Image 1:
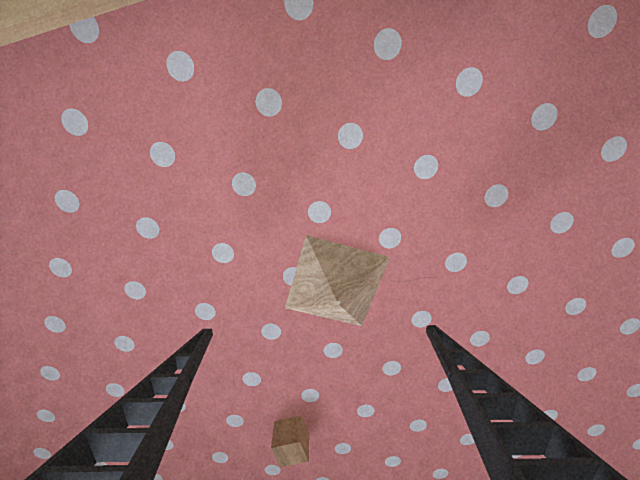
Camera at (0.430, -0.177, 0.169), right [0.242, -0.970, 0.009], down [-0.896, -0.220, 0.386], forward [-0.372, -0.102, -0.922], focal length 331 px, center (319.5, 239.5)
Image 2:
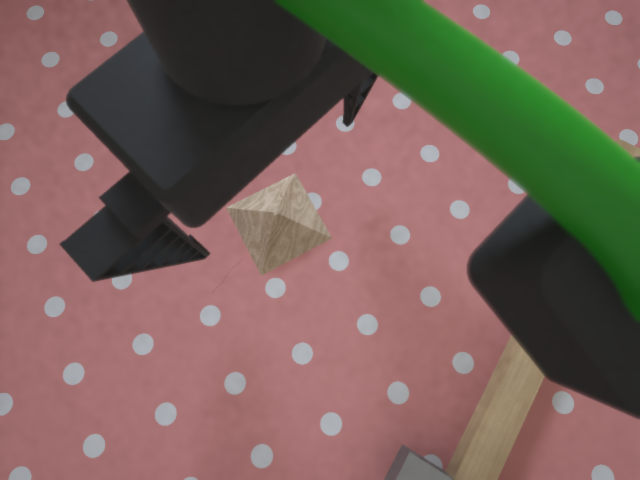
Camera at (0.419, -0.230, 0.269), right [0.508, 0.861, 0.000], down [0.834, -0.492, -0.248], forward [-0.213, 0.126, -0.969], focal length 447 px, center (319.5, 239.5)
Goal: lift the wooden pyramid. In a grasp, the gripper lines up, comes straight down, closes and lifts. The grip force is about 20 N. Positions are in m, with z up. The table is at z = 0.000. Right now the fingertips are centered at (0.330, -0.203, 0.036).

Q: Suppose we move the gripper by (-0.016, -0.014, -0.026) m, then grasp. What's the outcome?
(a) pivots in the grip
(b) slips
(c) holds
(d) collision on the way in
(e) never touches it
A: e
